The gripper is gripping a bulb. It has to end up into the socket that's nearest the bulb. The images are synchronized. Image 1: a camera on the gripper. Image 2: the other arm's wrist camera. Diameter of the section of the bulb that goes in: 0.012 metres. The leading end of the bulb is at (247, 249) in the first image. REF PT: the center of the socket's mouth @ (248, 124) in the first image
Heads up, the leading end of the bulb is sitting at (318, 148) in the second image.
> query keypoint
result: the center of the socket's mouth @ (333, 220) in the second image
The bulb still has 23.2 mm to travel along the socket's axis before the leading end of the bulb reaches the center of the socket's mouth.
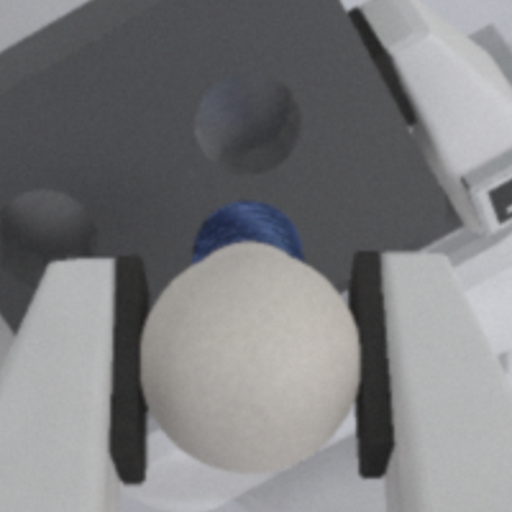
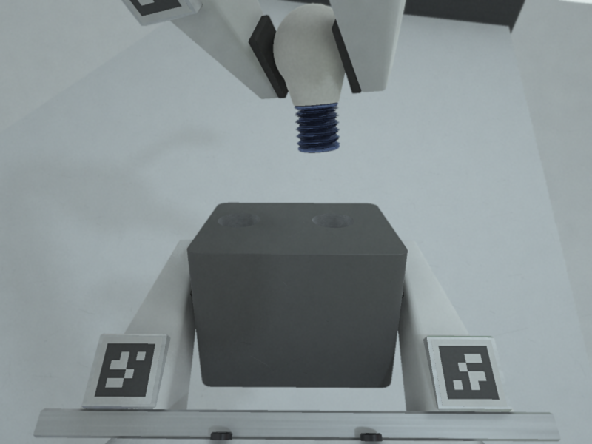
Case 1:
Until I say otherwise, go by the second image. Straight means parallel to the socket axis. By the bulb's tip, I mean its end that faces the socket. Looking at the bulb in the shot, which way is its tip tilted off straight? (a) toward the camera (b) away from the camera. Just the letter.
b

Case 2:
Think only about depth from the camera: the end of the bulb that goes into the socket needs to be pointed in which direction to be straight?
Toward the camera

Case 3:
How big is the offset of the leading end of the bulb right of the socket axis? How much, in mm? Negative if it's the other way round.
-5.0

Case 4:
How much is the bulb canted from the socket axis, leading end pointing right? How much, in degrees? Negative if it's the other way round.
5

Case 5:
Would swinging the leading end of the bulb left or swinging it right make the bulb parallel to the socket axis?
Left

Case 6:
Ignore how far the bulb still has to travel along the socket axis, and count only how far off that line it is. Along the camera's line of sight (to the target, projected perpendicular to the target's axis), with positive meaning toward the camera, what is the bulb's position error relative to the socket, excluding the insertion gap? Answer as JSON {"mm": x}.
{"mm": 6.5}

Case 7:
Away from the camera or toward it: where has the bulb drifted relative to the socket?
Toward it
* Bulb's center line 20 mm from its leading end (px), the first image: (249, 335)
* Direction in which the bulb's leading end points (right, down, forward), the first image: [-0.03, -0.36, 0.93]
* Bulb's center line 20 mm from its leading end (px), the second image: (314, 70)
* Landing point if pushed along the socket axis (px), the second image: (316, 227)
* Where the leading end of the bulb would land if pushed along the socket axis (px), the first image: (234, 186)
